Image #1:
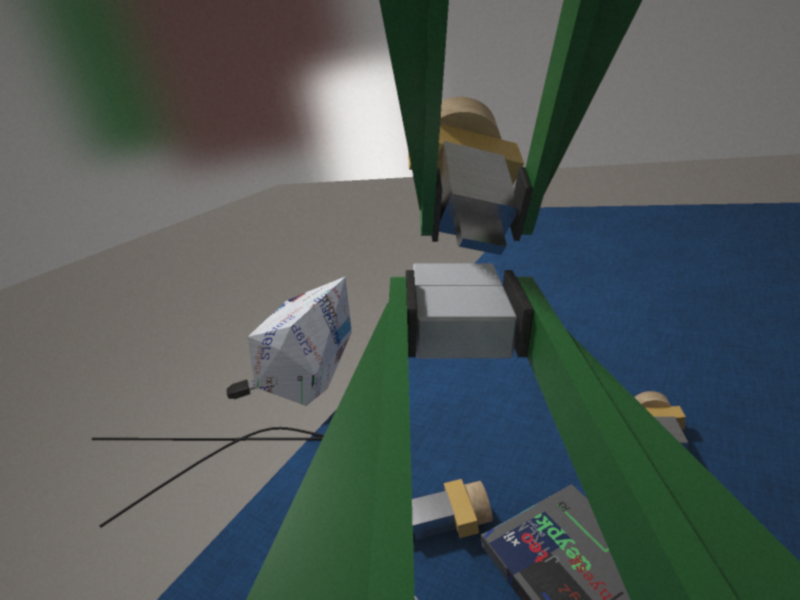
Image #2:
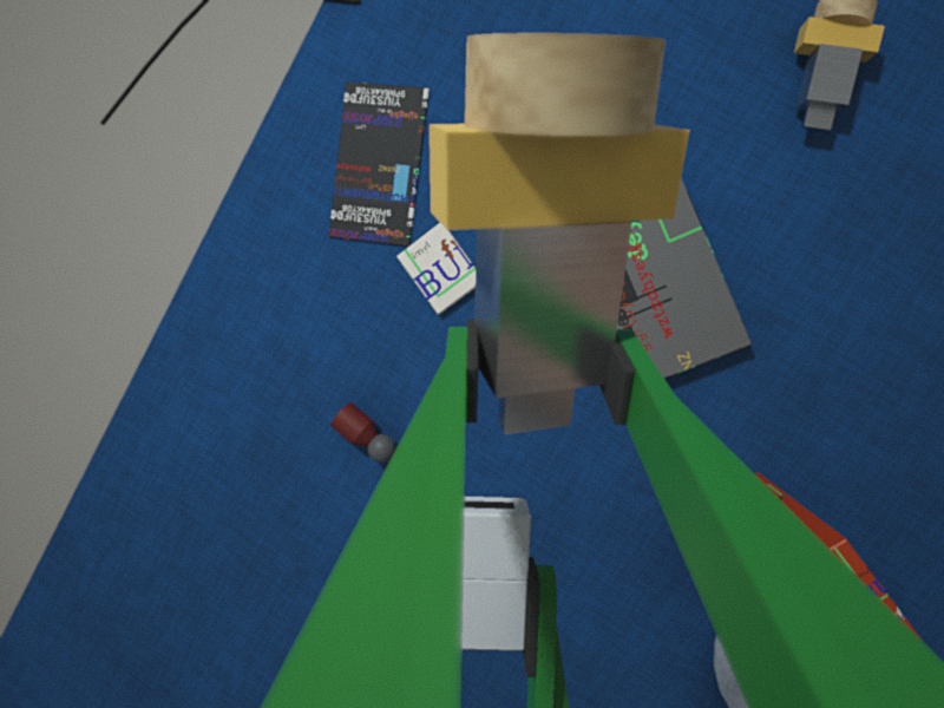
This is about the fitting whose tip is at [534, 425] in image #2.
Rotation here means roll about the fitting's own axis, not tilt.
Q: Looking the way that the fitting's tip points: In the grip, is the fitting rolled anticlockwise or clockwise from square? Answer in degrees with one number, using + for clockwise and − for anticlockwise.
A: -15
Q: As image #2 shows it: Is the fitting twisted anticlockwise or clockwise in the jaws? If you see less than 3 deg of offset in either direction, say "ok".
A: Anticlockwise
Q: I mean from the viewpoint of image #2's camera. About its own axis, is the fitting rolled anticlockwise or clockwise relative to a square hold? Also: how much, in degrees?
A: Anticlockwise, 15 deg
